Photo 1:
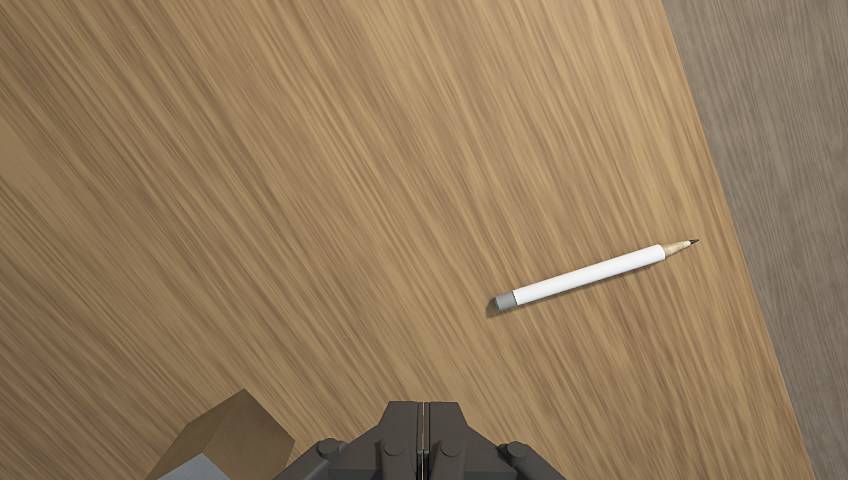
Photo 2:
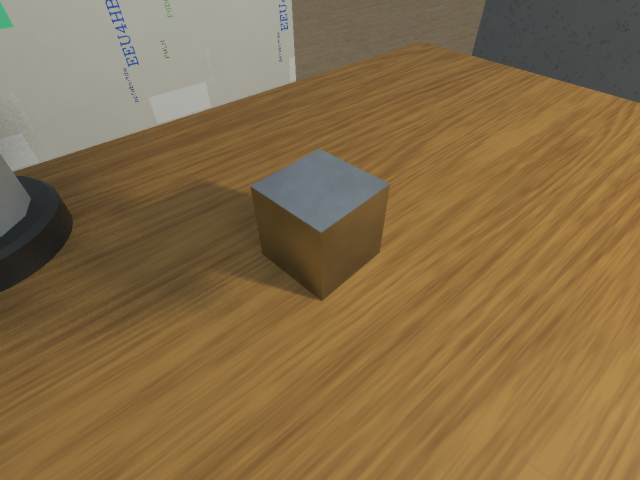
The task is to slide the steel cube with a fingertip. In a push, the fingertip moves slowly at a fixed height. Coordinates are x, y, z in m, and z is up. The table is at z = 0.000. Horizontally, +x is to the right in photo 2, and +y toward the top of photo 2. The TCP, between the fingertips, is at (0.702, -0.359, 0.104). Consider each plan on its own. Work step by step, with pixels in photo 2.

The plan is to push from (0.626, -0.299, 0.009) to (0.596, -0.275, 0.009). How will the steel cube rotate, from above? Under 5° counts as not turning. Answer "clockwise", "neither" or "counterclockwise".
Center of mass: (320, 222)
Path: (422, 282) to (356, 247)
Looking along the push, its line passes 0.008 m right of the center of mass.
Pushing on the right turns it counterclockwise.
Answer: counterclockwise

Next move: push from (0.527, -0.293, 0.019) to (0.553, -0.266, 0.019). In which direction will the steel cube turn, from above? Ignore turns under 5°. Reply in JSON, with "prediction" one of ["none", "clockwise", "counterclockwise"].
Center of mass: (320, 222)
Path: (216, 260) to (275, 223)
Looking along the push, its line passes 0.020 m left of the center of mass.
Pushing on the left turns it clockwise.
Answer: {"prediction": "clockwise"}

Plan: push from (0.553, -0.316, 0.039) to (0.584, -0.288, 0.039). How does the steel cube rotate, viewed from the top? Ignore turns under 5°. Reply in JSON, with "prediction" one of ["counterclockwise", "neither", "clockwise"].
Center of mass: (320, 222)
Path: (258, 268) to (335, 220)
Looking along the push, its line passes 0.017 m right of the center of mass.
Pushing on the right turns it counterclockwise.
Answer: {"prediction": "counterclockwise"}
